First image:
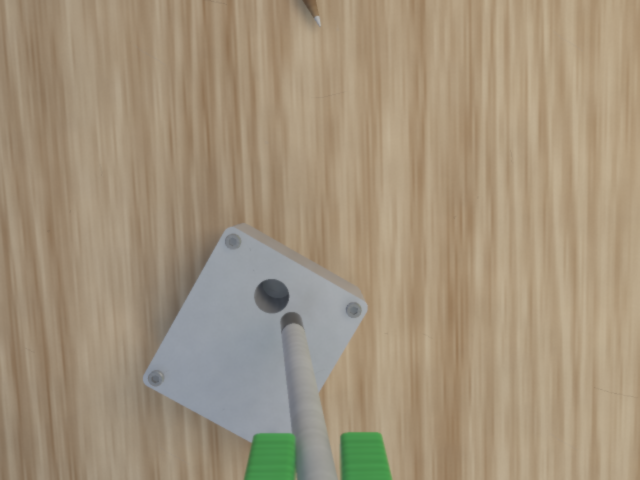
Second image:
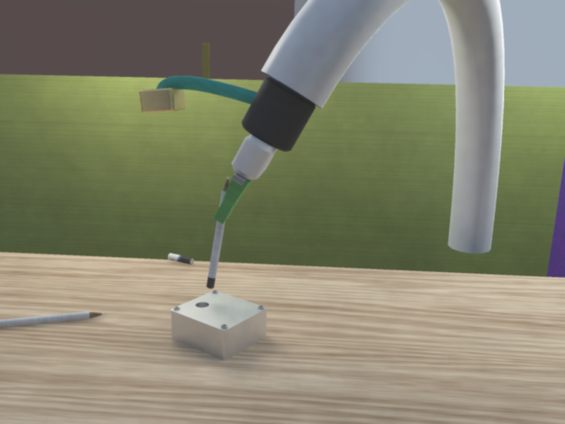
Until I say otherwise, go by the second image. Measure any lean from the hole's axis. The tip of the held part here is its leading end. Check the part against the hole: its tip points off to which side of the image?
Left
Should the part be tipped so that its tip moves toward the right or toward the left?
Its tip should move toward the right.
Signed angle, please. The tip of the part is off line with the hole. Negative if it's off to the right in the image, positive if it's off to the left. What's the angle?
10°
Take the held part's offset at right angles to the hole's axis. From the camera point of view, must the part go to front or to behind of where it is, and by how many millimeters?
To front, 7.2 mm
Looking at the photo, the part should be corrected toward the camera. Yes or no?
Yes
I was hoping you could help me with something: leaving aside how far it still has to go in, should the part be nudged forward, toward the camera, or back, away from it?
forward
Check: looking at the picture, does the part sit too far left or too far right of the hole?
Too far right
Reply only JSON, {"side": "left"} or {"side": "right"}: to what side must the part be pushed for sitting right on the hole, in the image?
{"side": "left"}
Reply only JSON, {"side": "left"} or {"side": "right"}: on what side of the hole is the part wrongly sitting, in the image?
{"side": "right"}
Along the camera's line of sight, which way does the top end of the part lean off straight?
Away from the camera
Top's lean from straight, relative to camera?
4° away from the camera.
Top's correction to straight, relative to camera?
4° toward the camera.
